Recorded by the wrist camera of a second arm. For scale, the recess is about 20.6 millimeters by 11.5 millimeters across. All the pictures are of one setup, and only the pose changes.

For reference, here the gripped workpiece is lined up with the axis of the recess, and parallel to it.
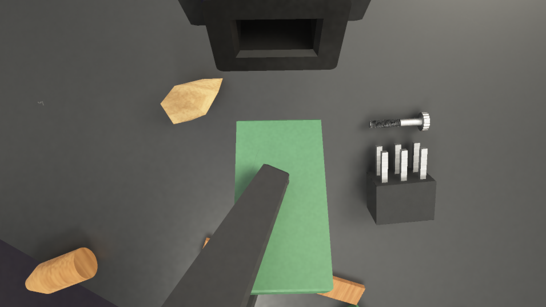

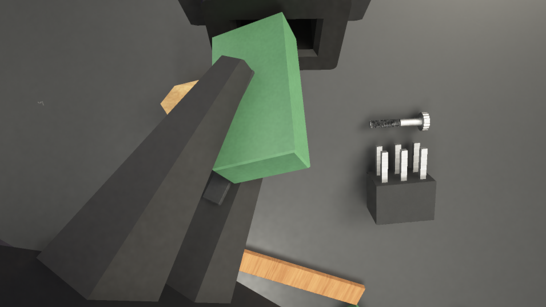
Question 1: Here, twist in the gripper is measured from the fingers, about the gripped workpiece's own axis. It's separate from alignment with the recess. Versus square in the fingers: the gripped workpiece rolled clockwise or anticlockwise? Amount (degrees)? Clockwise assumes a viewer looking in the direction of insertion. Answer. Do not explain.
0.0°

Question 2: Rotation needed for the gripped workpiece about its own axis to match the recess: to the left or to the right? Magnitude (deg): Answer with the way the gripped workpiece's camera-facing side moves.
right, 22.1°

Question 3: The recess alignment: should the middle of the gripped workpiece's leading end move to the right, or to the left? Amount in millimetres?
right, 6 mm

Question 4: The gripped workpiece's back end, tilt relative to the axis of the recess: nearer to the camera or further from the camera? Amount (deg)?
nearer, 1.0°
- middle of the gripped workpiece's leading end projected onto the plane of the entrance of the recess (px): [254, 31]
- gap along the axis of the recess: 2 mm

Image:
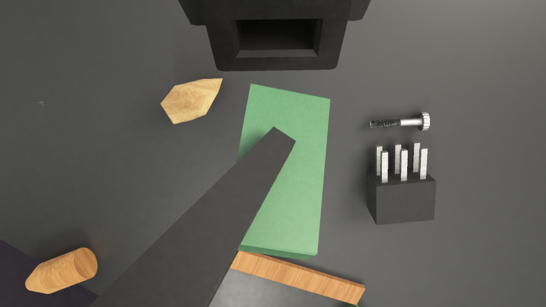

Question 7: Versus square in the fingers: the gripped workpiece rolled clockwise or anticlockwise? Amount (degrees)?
0.0°

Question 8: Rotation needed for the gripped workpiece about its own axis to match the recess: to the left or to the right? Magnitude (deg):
left, 8.7°

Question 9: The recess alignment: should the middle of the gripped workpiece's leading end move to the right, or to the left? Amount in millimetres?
left, 2 mm

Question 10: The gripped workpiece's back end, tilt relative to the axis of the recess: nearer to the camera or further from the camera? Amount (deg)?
further, 0.4°
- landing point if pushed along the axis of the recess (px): [285, 39]
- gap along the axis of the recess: 19 mm

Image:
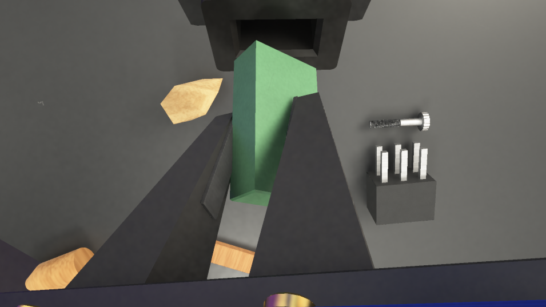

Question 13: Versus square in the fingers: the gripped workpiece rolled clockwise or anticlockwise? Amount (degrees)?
anticlockwise, 31.1°

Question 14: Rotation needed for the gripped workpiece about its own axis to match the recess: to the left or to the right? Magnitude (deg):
left, 37.2°

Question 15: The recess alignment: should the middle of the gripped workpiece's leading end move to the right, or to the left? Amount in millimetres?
0 mm

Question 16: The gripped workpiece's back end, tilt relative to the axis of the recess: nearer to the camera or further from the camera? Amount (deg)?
further, 2.8°
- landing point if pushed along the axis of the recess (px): [275, 39]
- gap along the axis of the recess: 8 mm

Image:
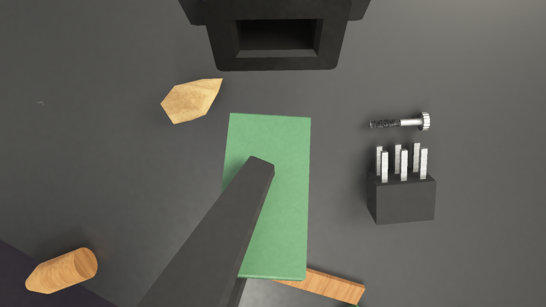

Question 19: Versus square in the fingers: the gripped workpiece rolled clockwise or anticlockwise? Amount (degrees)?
clockwise, 0.1°

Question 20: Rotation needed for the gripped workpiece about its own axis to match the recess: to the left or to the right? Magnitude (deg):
left, 0.9°

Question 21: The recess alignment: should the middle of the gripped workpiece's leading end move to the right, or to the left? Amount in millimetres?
right, 2 mm

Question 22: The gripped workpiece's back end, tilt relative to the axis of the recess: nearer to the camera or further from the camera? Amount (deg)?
further, 2.8°
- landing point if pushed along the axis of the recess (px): [269, 46]
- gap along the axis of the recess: 24 mm

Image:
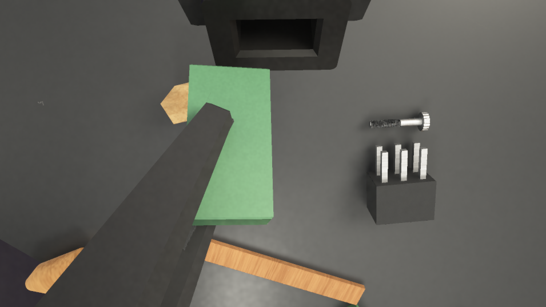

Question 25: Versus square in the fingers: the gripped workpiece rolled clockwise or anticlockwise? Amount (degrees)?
clockwise, 8.5°

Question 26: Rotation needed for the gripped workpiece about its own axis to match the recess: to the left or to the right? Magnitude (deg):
left, 8.5°

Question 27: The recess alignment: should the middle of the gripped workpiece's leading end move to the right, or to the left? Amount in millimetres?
right, 12 mm

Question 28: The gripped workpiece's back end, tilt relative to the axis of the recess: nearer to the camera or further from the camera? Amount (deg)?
further, 5.2°
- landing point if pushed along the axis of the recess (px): [231, 39]
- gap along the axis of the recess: 12 mm

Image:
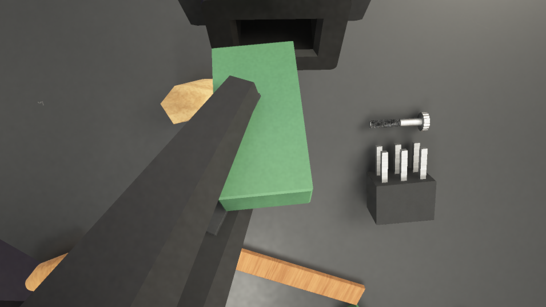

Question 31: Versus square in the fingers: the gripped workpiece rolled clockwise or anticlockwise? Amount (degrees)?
clockwise, 8.1°

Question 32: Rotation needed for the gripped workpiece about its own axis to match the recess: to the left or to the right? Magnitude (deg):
right, 1.6°

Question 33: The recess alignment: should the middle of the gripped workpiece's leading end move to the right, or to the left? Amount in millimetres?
right, 6 mm

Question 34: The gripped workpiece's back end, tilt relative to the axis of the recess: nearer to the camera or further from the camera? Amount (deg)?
further, 0.8°
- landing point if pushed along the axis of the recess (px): [254, 27]
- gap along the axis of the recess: 9 mm

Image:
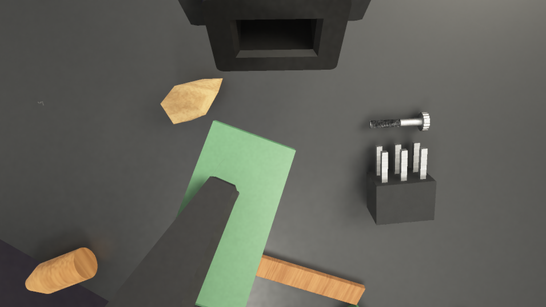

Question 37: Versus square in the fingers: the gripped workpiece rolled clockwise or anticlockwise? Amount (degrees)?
clockwise, 12.6°

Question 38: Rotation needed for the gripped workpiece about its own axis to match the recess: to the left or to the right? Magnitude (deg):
left, 11.2°

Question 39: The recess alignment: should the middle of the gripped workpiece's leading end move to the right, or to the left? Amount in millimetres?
right, 6 mm

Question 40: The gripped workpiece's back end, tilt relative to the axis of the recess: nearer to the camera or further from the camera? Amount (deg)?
further, 9.7°
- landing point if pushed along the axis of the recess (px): [254, 36]
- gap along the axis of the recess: 30 mm
